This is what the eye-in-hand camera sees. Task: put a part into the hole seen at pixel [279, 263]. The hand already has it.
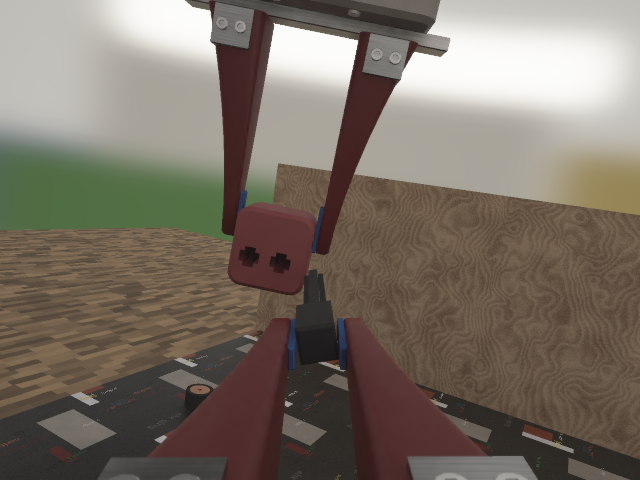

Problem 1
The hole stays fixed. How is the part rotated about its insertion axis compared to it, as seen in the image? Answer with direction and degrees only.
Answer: counterclockwise 20 degrees
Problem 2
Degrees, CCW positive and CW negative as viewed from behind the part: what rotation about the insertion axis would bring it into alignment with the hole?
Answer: -20°
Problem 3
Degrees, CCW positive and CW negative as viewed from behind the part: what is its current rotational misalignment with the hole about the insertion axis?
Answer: 20°
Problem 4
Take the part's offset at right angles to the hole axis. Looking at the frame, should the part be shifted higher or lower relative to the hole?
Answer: Higher
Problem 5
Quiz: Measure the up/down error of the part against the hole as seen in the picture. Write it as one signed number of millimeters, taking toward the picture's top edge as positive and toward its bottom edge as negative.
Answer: -5.0 mm
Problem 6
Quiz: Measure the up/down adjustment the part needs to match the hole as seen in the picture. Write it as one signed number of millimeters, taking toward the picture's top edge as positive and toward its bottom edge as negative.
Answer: +5.0 mm
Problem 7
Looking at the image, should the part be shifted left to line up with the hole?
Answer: Yes
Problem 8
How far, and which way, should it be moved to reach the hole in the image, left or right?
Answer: 16.7 mm left
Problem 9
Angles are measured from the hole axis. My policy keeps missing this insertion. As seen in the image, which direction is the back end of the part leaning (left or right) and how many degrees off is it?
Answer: Right, 4 degrees
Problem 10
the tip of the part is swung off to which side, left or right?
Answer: left
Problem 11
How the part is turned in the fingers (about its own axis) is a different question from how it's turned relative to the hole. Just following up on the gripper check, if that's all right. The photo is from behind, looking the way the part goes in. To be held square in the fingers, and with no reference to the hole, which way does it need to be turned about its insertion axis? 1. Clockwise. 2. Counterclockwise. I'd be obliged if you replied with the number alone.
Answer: 1
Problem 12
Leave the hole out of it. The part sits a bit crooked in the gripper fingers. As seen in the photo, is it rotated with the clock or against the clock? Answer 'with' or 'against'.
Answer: against
